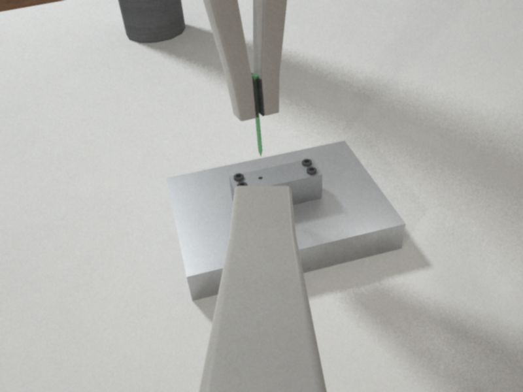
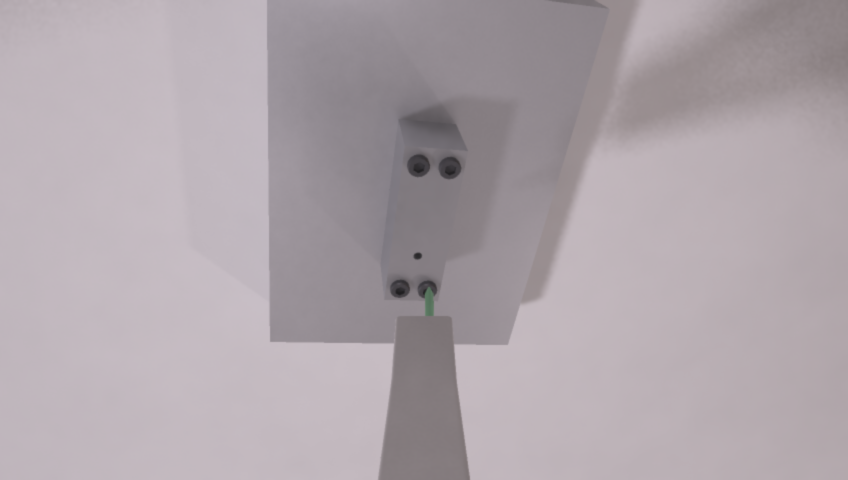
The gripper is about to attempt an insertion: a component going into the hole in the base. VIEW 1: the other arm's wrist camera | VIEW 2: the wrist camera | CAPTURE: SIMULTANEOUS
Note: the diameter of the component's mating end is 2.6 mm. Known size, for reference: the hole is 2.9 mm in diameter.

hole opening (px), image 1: (260, 178)
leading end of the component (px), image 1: (260, 156)
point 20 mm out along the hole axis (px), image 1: (258, 152)
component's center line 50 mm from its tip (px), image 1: (253, 76)
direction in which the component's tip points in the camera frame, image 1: [0.08, 0.84, 0.53]
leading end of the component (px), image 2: (429, 287)
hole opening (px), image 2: (417, 256)
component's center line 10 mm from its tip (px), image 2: (429, 308)
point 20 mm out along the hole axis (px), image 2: (425, 295)
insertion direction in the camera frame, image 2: [-0.13, -0.56, 0.82]
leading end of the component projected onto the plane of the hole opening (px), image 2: (421, 253)
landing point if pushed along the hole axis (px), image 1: (262, 178)

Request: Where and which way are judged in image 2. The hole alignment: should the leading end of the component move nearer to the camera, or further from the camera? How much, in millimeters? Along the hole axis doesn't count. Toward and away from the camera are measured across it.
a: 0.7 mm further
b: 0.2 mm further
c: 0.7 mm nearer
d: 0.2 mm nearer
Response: a

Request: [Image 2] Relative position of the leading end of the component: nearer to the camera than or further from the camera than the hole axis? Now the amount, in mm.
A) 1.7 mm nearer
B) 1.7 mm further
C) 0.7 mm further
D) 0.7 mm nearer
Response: D

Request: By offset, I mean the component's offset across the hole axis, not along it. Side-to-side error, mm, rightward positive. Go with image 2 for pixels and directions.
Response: 1.5 mm

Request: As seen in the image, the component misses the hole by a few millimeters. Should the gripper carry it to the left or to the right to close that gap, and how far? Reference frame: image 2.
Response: To the left, 1.5 mm

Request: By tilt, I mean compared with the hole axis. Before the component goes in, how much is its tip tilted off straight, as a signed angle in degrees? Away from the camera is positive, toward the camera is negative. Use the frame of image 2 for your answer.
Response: +3°

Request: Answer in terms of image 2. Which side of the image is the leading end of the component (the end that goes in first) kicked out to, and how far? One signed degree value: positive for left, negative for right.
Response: -7°

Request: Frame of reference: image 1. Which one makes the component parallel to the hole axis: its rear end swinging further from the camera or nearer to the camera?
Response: nearer

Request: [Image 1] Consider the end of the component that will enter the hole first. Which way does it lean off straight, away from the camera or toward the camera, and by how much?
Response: Toward the camera, 8°
